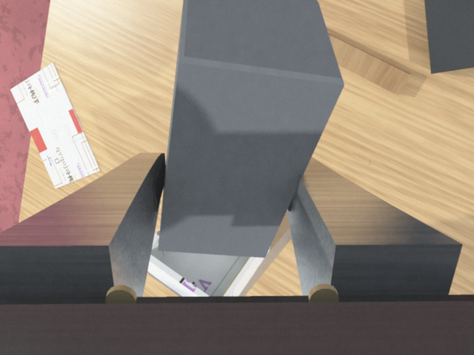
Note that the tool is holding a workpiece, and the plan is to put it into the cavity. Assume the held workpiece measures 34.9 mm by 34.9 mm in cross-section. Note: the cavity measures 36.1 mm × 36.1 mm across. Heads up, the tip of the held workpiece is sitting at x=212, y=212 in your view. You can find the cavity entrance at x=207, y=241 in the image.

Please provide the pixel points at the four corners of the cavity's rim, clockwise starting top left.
x=198, y=188, x=266, y=231, x=217, y=301, x=147, y=252

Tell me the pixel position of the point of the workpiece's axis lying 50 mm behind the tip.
x=239, y=102

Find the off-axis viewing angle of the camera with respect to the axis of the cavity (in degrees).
20°

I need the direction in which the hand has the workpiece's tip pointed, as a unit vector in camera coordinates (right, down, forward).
[-0.19, 0.65, 0.74]

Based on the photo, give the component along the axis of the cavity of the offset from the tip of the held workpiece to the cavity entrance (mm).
36.6 mm

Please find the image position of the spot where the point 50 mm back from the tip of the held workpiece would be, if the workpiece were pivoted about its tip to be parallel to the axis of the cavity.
x=206, y=133

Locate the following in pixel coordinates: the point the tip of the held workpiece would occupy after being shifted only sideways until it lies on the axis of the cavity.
x=203, y=206

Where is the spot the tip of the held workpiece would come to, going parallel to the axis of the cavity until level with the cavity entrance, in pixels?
x=214, y=246

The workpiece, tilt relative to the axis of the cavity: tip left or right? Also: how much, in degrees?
left, 11°

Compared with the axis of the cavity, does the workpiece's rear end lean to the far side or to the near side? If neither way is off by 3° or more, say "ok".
far side

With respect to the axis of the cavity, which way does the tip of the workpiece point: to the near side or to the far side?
near side

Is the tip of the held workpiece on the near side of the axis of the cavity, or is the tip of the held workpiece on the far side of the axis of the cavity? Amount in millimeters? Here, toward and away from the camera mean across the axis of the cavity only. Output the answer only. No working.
near side, 2.4 mm

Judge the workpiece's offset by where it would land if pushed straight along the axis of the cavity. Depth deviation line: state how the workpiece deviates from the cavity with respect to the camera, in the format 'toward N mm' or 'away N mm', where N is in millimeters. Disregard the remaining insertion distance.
toward 2.4 mm

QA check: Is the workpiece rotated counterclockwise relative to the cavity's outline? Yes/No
Yes

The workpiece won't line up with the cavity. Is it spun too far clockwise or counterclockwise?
It's spun 35° too far counterclockwise.

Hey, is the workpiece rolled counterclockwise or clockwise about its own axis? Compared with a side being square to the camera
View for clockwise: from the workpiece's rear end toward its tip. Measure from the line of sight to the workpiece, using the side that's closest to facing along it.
counterclockwise
